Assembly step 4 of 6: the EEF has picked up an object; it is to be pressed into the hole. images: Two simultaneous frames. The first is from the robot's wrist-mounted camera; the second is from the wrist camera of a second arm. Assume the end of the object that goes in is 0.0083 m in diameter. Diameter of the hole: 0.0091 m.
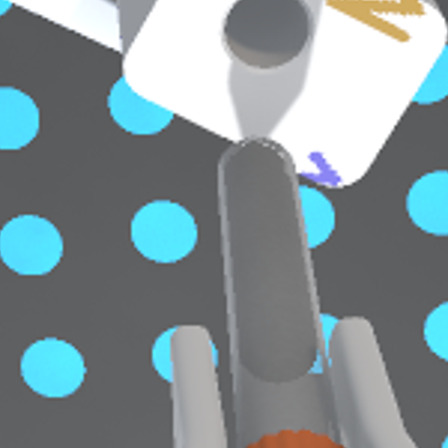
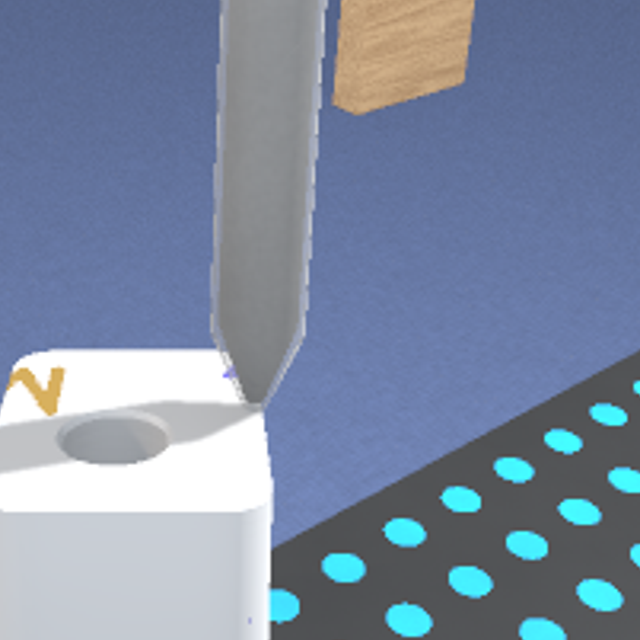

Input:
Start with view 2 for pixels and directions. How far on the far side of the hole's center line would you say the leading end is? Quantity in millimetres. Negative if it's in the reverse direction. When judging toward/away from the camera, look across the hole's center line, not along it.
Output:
5.2
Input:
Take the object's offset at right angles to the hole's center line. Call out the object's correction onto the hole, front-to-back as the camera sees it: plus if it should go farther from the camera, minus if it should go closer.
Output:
-5.2 mm
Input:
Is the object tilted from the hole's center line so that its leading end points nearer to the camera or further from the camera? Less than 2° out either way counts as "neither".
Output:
Further
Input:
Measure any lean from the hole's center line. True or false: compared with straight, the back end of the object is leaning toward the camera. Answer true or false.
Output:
true
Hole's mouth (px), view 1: [267, 30]
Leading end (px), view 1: [253, 145]
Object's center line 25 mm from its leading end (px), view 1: [265, 247]
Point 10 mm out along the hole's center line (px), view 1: [277, 64]
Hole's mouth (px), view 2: [115, 436]
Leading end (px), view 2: [254, 406]
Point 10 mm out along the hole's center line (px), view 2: [112, 329]
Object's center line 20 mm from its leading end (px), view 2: [263, 197]
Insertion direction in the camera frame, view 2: [0.00, 0.95, 0.32]
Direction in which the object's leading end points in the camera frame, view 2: [-0.02, 0.93, 0.37]
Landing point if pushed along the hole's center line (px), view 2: [253, 408]
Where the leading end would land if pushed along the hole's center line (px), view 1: [252, 144]
